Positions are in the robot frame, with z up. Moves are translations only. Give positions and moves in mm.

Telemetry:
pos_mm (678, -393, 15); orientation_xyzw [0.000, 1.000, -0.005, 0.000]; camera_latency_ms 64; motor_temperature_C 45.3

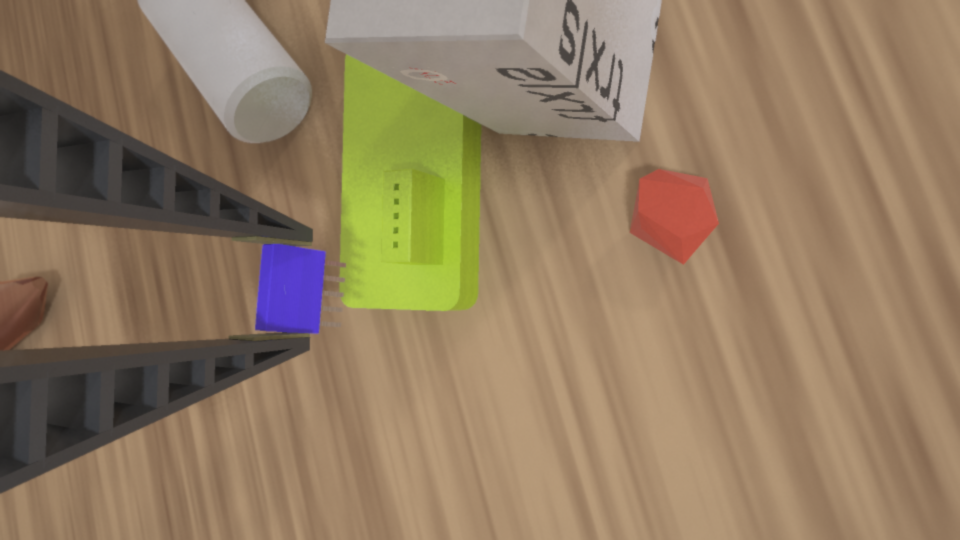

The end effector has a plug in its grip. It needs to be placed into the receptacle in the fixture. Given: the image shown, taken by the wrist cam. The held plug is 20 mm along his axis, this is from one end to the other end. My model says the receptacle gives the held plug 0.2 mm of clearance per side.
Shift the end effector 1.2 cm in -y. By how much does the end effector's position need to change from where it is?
(0, -12, 0)
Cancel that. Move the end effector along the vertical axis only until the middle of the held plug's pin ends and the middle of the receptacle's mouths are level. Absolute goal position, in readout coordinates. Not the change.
(678, -393, 6)
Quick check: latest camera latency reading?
64 ms
